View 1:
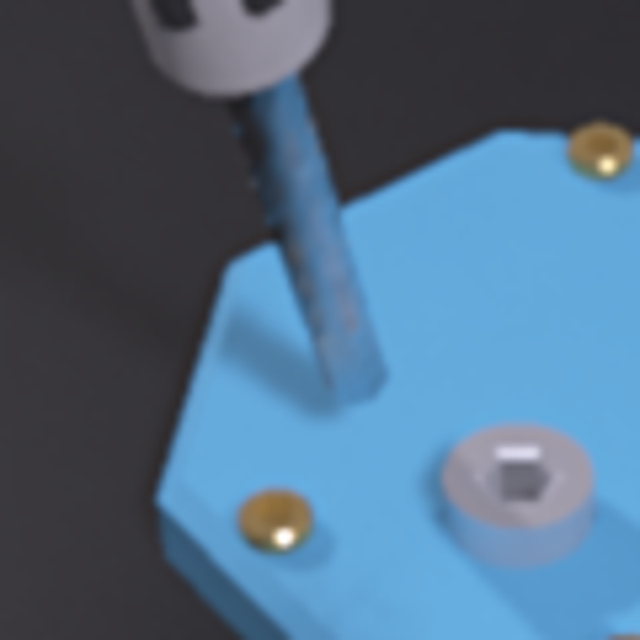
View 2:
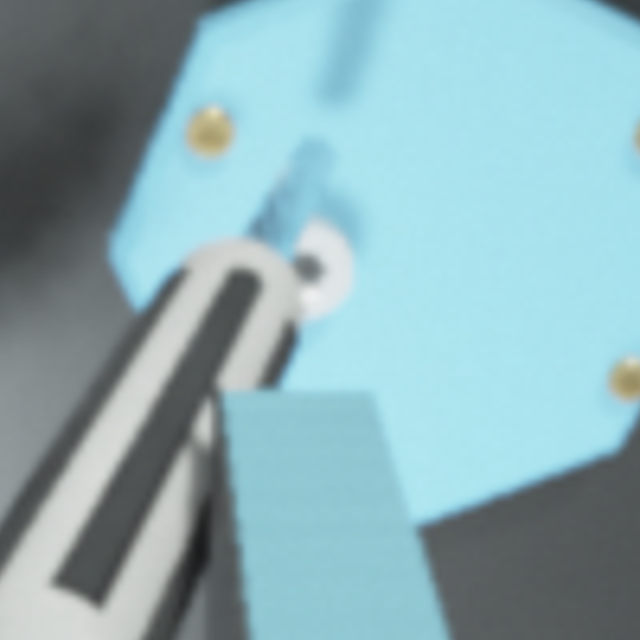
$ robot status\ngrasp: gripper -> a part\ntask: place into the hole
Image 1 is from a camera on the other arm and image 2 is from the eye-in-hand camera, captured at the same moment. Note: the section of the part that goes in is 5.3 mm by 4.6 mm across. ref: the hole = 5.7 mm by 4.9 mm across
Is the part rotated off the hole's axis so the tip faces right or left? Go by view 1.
right
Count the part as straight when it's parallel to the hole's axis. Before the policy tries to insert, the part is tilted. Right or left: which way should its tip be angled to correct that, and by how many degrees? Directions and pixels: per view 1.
Left, 8 degrees
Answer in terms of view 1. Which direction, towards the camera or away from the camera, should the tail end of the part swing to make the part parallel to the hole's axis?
away
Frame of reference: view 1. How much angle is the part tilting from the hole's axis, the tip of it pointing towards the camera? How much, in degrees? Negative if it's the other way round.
-13
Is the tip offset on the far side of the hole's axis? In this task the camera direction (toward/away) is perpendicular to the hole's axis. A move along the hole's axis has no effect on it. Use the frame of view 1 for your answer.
yes
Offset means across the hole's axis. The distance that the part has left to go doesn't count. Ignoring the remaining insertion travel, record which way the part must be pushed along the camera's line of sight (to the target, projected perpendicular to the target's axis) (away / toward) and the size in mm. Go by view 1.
Toward, 8.9 mm
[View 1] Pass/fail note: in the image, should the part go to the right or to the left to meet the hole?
To the right
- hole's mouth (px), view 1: (518, 475)
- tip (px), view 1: (358, 382)
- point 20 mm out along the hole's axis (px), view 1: (515, 284)
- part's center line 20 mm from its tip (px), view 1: (309, 236)
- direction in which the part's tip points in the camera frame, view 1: [0.16, 0.52, 0.84]
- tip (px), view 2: (315, 155)
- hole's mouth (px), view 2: (303, 272)
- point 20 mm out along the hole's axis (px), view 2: (322, 340)
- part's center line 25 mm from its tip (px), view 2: (275, 229)
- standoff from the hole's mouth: 2.5 mm
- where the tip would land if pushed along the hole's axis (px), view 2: (312, 148)
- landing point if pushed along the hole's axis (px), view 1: (359, 405)
